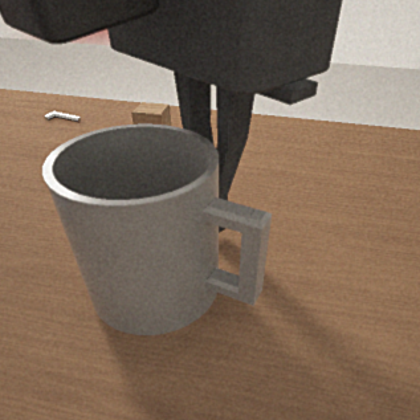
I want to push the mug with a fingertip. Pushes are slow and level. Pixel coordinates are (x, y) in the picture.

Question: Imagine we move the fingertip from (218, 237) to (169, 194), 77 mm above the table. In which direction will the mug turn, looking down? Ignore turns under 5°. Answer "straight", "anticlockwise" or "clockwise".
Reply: straight
